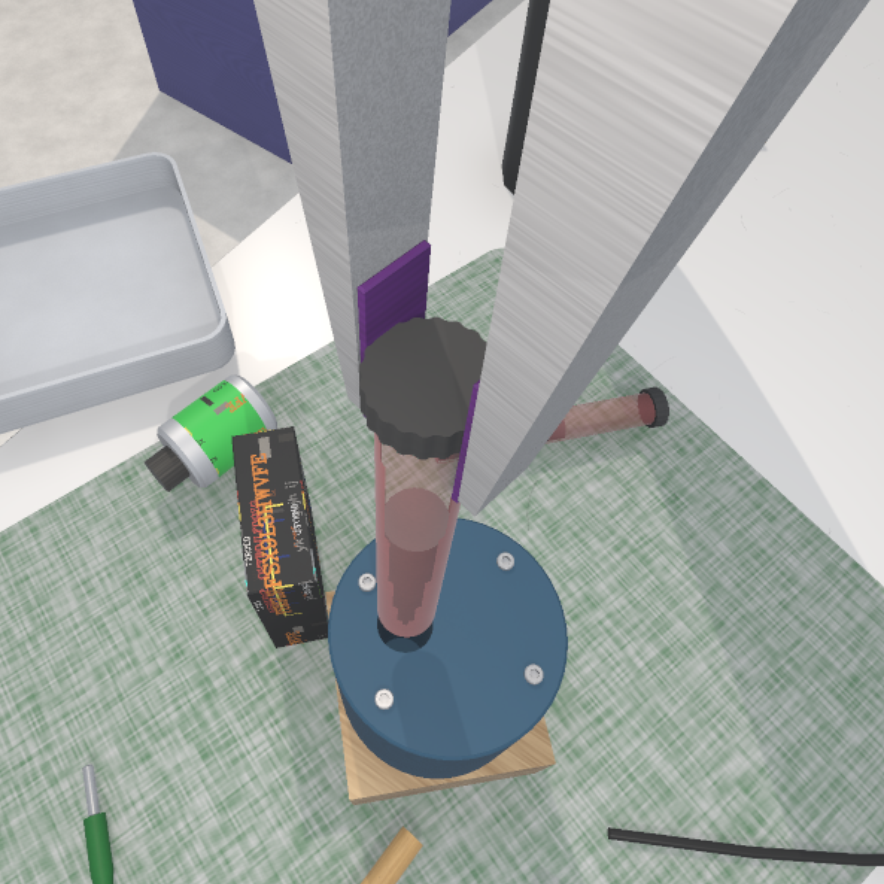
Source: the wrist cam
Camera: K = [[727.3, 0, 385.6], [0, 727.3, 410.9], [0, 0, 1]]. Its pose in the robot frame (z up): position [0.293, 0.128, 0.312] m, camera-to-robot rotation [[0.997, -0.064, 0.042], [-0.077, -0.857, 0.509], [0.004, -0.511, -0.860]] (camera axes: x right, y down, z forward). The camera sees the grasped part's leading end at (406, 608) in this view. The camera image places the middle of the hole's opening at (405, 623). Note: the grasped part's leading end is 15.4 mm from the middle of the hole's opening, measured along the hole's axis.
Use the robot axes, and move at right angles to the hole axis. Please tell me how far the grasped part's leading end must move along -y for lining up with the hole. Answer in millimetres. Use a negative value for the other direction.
0.1
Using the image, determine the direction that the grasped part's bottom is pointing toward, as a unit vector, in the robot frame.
[0.00, 0.00, -1.00]
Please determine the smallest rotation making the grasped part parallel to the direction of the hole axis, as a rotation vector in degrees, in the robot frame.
[0, 0, 0]
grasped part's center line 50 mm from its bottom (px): (413, 541)
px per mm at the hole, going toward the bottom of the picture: 3.5
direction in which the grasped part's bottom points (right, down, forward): [-0.01, 0.51, 0.86]
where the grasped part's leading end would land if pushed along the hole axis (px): (404, 623)
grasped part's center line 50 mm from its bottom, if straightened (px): (413, 541)
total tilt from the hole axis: 0°
